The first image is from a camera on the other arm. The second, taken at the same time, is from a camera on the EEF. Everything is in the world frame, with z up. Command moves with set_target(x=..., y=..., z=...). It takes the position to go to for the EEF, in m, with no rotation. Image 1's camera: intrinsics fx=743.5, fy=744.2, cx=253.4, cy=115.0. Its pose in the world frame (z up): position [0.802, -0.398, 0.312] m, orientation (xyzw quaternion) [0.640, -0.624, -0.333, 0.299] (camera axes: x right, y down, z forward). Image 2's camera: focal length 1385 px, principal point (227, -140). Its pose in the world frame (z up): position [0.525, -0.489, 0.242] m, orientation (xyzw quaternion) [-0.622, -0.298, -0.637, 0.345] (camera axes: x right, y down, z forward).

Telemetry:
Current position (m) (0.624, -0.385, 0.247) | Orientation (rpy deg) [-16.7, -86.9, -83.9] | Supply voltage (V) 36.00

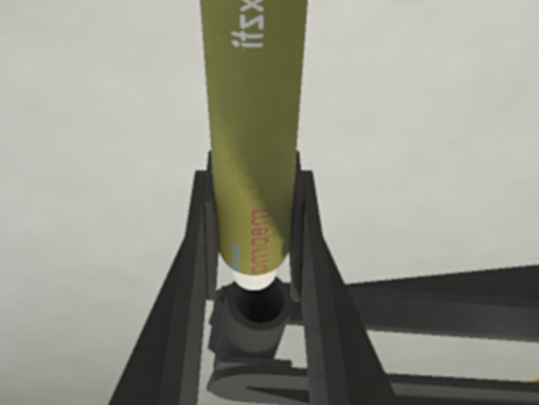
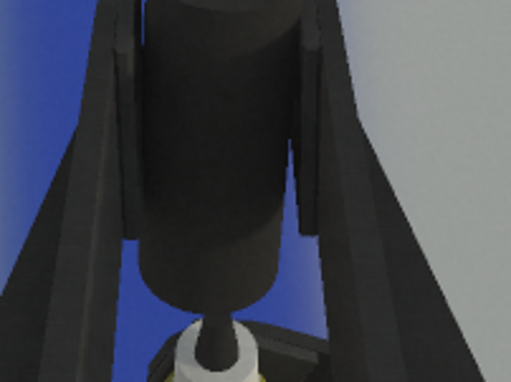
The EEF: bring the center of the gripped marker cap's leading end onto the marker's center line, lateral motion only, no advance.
set_target(x=0.624, y=-0.384, z=0.248)
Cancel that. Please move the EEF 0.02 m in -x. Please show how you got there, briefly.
Now at (0.624, -0.385, 0.247)
Move by (-0.020, 0.000, 0.000)
x: 0.624 - 0.020 = 0.604
y: -0.385 + 0.000 = -0.385
z: 0.247 + 0.000 = 0.247
Final answer: set_target(x=0.604, y=-0.385, z=0.247)
